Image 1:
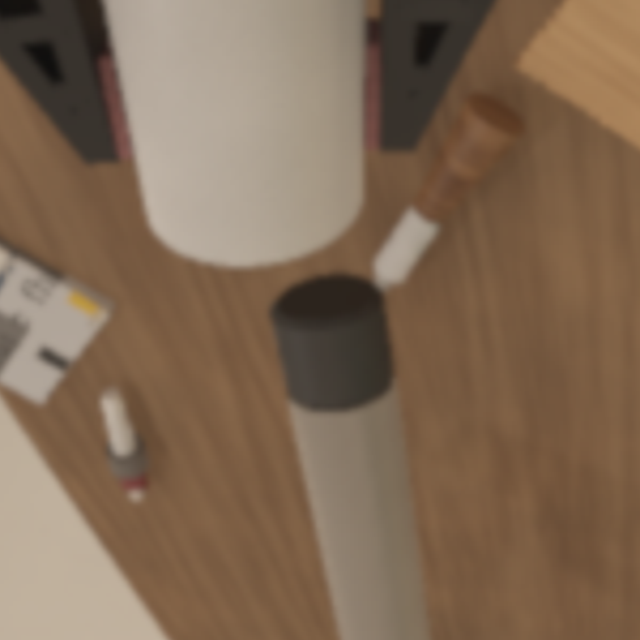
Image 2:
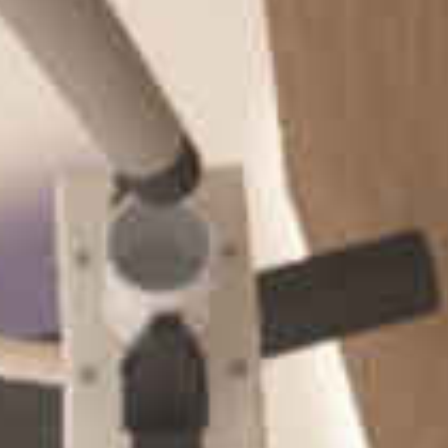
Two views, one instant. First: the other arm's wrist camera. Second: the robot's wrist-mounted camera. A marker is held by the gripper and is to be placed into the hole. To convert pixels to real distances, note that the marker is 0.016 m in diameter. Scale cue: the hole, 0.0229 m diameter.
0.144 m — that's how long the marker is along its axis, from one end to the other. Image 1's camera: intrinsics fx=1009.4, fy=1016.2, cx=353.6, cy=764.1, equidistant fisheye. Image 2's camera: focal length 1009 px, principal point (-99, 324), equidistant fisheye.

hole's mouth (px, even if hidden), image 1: (254, 196)
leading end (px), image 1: (325, 296)
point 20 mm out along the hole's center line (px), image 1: (265, 308)
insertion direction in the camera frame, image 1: [0.00, -0.32, -0.95]
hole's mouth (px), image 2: (160, 241)
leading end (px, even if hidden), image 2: (167, 174)
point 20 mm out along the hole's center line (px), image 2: (160, 211)
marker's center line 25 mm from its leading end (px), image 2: (126, 112)
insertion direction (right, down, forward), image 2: [0.23, 0.22, 0.95]
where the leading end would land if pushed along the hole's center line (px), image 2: (166, 206)
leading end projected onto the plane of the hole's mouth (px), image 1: (321, 185)

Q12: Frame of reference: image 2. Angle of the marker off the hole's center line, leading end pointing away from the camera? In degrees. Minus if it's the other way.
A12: -6

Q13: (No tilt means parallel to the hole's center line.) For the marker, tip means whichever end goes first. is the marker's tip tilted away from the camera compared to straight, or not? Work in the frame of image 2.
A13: no

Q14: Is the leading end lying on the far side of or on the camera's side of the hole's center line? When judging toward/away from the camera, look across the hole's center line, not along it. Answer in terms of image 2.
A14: far side

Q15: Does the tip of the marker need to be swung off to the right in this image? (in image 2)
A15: No.

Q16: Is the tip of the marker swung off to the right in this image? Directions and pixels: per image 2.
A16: Yes.
